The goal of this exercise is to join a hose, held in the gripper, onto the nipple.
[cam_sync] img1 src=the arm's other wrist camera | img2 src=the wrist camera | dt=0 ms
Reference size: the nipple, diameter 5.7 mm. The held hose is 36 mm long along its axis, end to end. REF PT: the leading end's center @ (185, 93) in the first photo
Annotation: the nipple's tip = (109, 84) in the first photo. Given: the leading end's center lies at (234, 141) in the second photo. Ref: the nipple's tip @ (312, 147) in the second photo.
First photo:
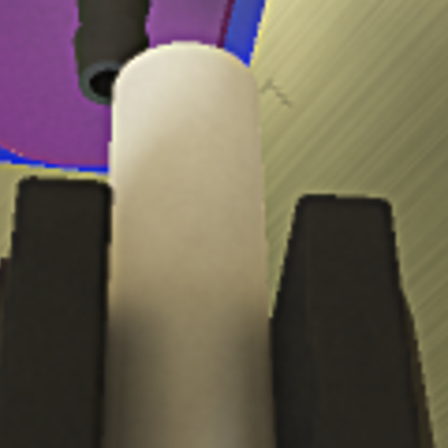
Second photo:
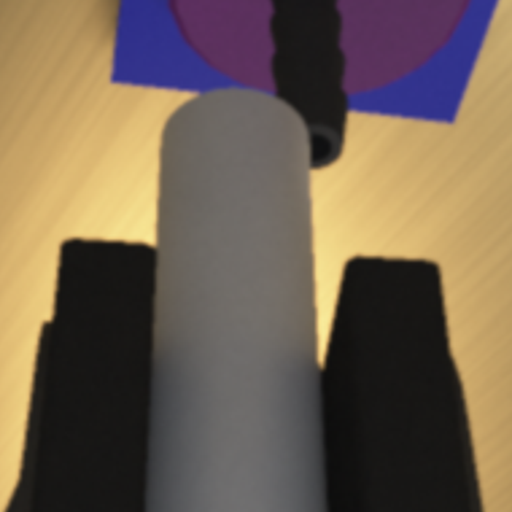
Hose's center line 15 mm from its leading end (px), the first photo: (185, 255)
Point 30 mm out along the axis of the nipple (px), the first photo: (89, 442)
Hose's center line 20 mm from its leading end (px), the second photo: (233, 365)
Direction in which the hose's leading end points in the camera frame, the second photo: [0.02, -0.71, 0.70]
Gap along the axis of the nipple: 0.2 mm
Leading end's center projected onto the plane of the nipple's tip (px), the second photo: (234, 139)
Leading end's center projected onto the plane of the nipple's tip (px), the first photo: (185, 91)
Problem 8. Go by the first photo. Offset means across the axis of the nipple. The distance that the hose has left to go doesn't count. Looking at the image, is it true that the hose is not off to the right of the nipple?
No
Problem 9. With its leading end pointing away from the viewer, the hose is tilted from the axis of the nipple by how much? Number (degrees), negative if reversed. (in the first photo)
-1
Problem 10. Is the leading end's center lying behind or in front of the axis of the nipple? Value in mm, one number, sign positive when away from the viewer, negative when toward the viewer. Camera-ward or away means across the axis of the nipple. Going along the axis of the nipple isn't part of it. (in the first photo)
0.6
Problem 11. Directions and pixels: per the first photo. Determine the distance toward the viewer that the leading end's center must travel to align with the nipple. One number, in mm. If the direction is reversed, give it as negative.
0.6
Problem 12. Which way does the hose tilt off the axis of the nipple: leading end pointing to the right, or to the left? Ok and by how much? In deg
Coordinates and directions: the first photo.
0 deg
